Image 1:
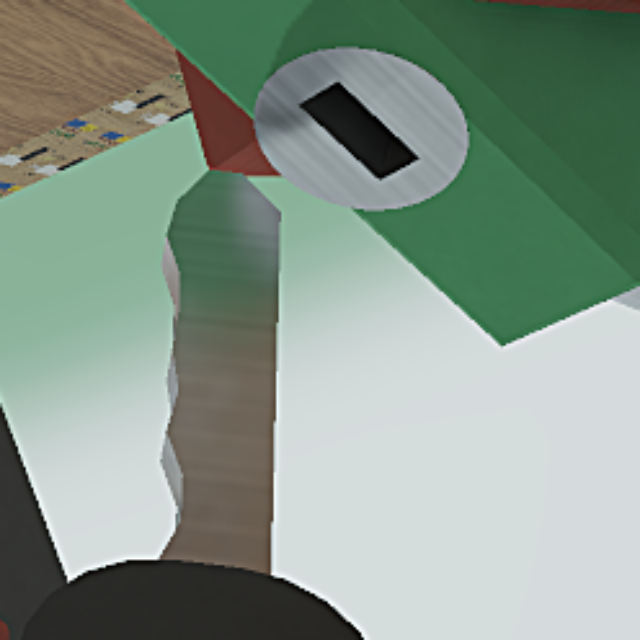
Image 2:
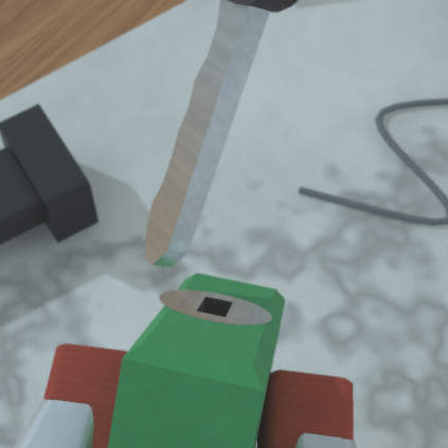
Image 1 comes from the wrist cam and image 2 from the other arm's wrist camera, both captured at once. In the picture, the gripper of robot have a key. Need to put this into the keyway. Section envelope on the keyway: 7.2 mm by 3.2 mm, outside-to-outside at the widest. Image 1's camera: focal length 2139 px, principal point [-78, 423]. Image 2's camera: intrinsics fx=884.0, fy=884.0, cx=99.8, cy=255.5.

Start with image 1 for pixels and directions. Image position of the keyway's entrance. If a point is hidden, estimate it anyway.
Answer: [359, 131]
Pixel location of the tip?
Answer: [222, 187]
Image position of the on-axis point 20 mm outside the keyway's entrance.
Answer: [287, 380]
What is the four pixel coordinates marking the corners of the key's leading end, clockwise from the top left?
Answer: [209, 169], [242, 173], [236, 205], [203, 201]
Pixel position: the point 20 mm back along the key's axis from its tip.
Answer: [210, 437]
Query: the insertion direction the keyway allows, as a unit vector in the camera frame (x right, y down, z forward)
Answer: [0.31, -0.75, 0.59]
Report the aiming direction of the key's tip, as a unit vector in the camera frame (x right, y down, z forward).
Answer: [0.13, -0.75, 0.65]
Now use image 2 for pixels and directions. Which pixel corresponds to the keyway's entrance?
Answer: [215, 306]
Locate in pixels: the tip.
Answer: [158, 262]
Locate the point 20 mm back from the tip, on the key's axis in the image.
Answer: [212, 97]
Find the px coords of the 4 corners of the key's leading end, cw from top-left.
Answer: [145, 257], [164, 259], [171, 267], [151, 265]
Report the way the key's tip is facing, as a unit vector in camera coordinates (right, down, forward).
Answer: [-0.27, 0.89, 0.36]
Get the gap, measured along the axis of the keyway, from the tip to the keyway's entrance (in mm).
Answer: 3.0
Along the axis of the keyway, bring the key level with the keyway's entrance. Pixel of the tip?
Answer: [154, 287]
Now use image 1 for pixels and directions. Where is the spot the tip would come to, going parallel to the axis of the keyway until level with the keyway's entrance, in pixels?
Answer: [234, 153]
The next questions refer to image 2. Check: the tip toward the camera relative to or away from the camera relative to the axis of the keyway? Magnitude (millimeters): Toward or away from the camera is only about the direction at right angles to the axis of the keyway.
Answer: 3.8 mm away
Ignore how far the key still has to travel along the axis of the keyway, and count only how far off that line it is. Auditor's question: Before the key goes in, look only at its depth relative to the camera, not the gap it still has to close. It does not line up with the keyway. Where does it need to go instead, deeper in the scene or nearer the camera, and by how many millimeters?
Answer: Nearer the camera, 3.8 mm
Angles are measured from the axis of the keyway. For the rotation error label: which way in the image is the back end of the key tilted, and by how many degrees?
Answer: Right, 8.2°
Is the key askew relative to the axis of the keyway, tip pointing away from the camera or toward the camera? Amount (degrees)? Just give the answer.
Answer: 7.8° away
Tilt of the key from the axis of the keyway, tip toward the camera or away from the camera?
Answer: away
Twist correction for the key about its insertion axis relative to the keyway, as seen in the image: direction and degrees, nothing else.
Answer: clockwise 37.6°
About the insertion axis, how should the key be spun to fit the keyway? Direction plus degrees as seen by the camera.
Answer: CW 37.6°
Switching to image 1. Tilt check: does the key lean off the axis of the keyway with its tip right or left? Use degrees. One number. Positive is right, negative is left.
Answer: -10.6
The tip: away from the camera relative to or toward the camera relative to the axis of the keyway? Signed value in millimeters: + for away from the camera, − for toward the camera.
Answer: +4.7
